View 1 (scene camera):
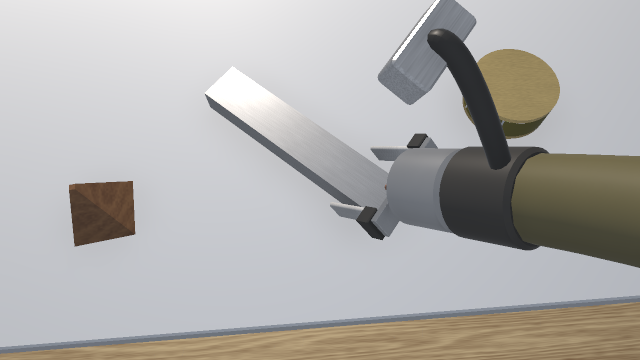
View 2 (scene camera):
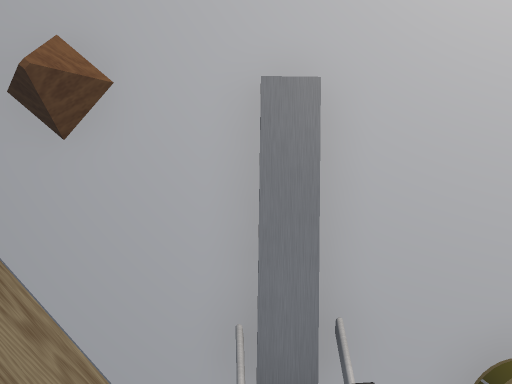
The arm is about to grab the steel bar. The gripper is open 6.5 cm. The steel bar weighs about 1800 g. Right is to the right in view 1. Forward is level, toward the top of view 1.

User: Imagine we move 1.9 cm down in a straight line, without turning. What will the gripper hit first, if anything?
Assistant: The table
